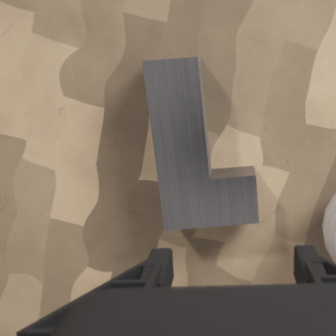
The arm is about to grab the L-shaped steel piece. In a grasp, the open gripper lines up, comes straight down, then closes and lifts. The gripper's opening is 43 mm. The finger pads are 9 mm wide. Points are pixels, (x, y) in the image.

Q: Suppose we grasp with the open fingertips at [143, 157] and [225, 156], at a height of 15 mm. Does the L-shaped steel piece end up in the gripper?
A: Yes.
